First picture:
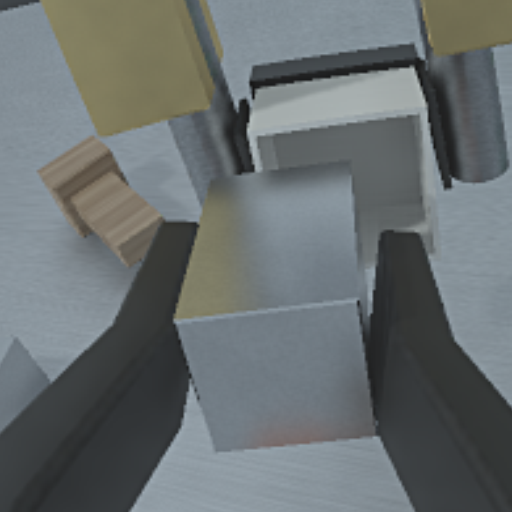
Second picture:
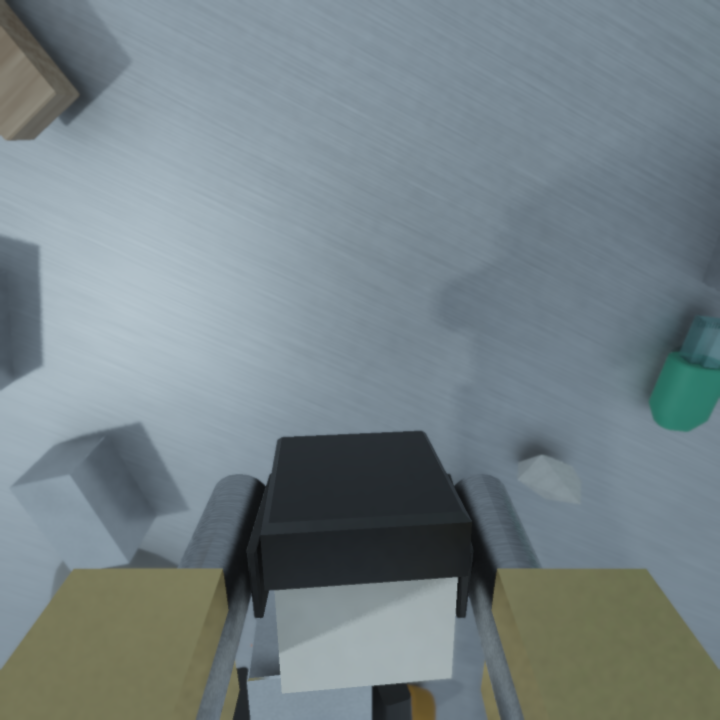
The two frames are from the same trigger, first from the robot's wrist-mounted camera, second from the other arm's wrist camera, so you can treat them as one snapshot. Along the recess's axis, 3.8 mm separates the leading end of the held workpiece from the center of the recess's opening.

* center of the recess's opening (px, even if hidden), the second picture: (360, 617)

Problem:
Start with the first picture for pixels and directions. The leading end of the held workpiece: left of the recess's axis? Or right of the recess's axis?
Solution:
left

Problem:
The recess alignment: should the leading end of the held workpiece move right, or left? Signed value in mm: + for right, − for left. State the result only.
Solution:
11.1
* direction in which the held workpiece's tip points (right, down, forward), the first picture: [0.00, -0.60, 0.80]
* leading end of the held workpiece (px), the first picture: (291, 228)
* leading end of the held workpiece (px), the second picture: (309, 623)
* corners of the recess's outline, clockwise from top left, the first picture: (255, 136), (420, 114), (434, 254), (284, 273)
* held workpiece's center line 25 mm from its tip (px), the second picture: (313, 703)
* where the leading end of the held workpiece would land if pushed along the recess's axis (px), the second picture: (309, 610)
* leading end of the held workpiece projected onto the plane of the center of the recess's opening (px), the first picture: (291, 219)

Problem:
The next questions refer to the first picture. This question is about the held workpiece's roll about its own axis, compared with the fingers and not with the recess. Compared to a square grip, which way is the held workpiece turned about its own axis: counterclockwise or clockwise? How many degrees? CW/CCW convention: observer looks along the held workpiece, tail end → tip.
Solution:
counterclockwise, 11 deg
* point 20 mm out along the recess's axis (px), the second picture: (360, 684)
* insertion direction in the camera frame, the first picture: [0.00, -0.60, 0.80]
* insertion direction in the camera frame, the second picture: [-0.01, -0.96, -0.28]
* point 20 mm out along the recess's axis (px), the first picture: (351, 249)

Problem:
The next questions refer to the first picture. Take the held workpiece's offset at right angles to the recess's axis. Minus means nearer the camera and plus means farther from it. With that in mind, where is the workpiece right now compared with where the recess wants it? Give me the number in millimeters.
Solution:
+5.0 mm
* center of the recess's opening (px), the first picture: (348, 197)

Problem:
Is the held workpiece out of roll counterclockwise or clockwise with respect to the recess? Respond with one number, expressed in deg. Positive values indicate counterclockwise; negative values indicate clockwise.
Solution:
-1
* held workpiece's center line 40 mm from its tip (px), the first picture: (282, 355)
